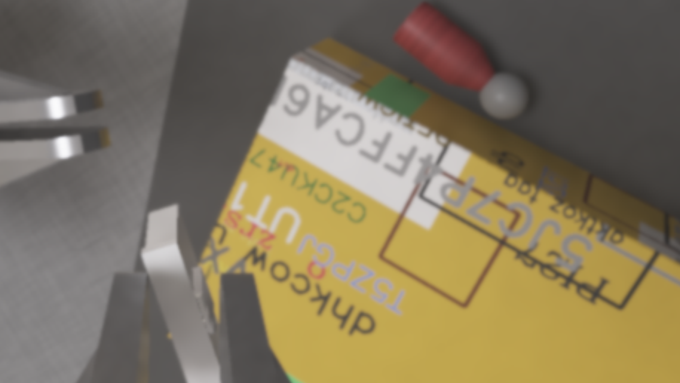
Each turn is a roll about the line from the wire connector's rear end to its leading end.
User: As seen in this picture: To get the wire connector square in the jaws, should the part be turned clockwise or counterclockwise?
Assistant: clockwise

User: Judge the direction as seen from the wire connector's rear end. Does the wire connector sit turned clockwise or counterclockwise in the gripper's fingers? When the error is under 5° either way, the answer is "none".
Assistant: counterclockwise
